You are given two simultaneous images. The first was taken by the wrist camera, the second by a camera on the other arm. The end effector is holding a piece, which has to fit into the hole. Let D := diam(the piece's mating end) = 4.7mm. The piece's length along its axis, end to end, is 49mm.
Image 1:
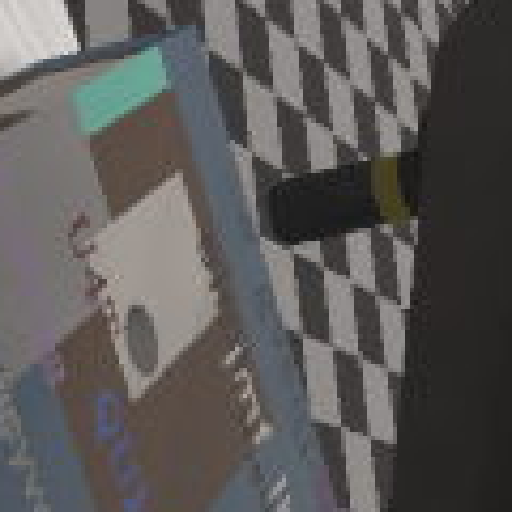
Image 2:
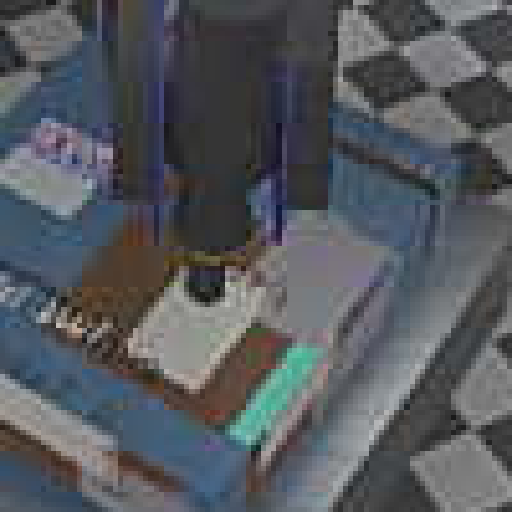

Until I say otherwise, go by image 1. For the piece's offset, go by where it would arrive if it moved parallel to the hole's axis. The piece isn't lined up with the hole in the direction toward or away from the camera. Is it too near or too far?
Too far
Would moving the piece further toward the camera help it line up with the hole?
Yes
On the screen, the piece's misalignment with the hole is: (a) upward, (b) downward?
(a) upward
